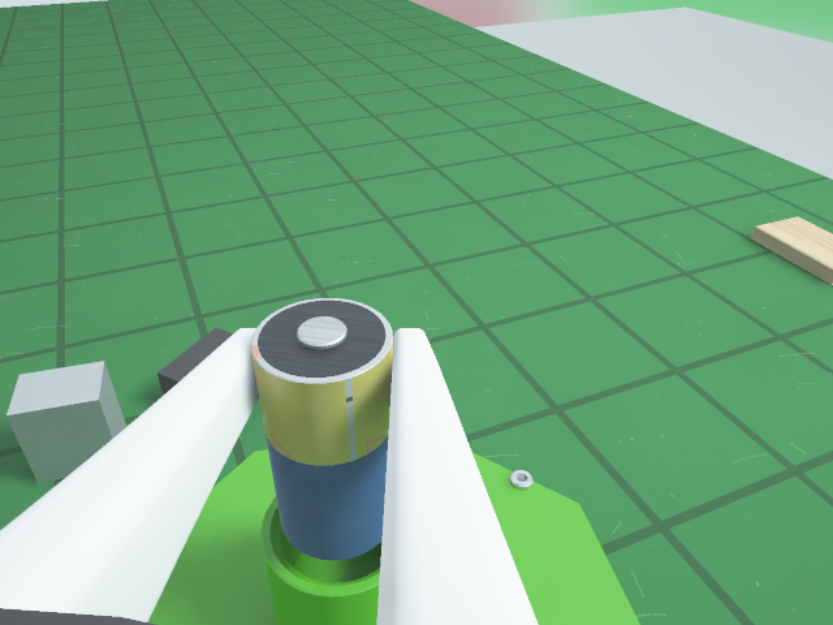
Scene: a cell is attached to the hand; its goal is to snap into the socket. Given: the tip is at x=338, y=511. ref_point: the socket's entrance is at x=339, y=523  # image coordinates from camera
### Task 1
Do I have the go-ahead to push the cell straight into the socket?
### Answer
Yes. It's lined up and straight, so slide it straight in.

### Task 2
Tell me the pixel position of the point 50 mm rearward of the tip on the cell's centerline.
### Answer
x=322, y=335

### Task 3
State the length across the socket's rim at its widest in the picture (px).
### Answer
122 px

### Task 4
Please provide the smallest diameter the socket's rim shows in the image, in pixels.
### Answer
100 px

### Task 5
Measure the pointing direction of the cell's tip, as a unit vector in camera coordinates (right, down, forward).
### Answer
[0.00, 0.82, 0.58]

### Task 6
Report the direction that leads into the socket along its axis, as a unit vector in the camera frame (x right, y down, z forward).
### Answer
[0.00, 0.82, 0.58]

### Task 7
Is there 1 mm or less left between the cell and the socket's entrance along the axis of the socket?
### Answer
no

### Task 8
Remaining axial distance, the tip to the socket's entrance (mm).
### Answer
4.4 mm

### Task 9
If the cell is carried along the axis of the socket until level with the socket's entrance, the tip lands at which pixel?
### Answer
x=339, y=523
